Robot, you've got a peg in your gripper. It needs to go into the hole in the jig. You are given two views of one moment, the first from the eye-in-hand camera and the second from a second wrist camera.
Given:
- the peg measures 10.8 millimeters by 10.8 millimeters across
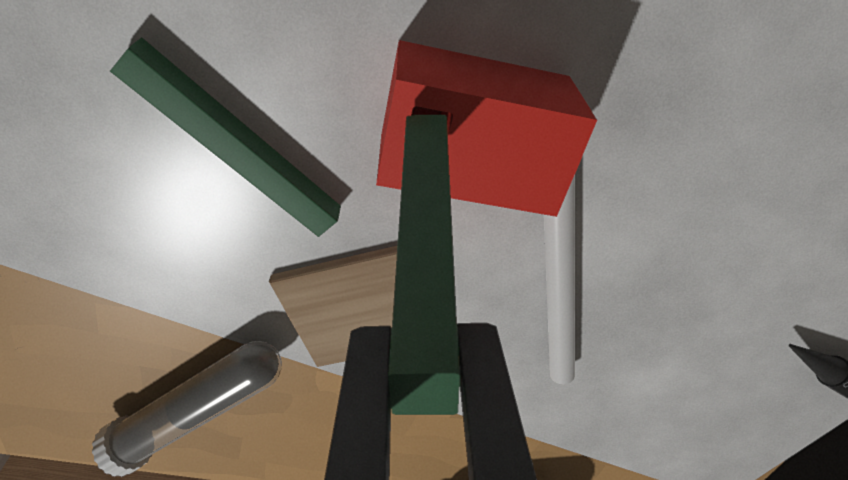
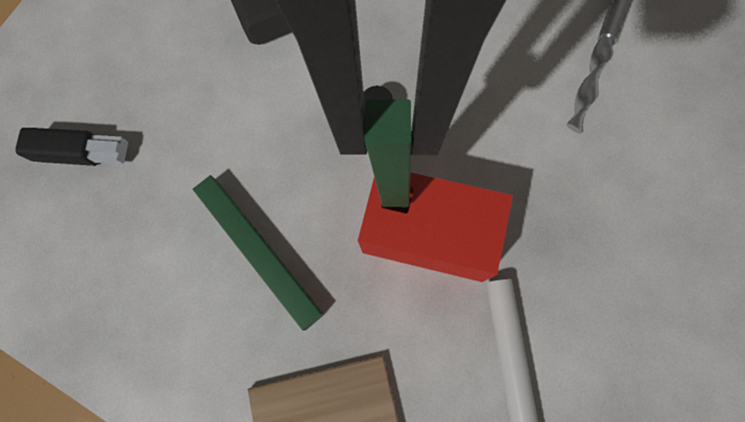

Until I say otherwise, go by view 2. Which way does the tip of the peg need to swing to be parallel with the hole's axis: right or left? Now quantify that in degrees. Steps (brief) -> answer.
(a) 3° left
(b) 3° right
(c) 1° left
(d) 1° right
Tip at [395, 193]
50 mm back along its center line: [392, 159]
If it were straight, that would be at [396, 149]
The difference has a component of 4.4 px left
At about 3.35 px/mm, that's 4.4 / 3.35 = 1.3 mm
Its tail end leans asin(1.3 / 50) = 1° that way, so its tip points right
Answer: c
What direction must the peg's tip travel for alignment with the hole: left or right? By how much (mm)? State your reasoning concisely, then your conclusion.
Tip at [395, 193], hole at [397, 197]
Gap along the axis ≈ 4.4 mm
Pushed straight in, it lands at [395, 196]
Its miss has a component of 1.9 px left
Scale that way ≈ 2.47 px/mm
Offset = 1.9 / 2.47 = 0.8 mm
Answer: 0.8 mm right
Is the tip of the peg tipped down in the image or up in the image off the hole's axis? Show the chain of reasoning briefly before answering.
Tip at [395, 193]
50 mm back along its center line: [392, 159]
If it were straight, that would be at [396, 149]
The difference has a component of 9.9 px down in the image
At about 3.17 px/mm, that's 9.9 / 3.17 = 3.1 mm
Its tail end leans asin(3.1 / 50) = 4° that way, so its tip points up in the image
Answer: up
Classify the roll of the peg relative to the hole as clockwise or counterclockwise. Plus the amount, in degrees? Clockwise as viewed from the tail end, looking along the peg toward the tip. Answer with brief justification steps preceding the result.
Across its tip, its midline runs from [381, 193] to [409, 193]
Matched to the hole, that would run from [382, 190] to [408, 196]
So it's rolled about 13° counterclockwise
Answer: 13° counterclockwise
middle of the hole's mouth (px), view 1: [429, 128]
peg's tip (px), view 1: [426, 133]
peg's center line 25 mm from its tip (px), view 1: [426, 185]
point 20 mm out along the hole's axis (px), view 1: [431, 163]
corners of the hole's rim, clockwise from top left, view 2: [387, 181], [414, 187], [407, 214], [380, 207]
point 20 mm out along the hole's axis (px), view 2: [397, 183]
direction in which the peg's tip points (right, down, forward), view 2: [0.07, 0.17, 0.98]
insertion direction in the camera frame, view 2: [0.04, 0.23, 0.97]
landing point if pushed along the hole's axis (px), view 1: [426, 126]
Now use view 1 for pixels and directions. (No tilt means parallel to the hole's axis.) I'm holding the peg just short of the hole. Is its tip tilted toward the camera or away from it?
Toward the camera.
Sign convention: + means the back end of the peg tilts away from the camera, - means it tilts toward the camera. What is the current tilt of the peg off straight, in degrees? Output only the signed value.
+4
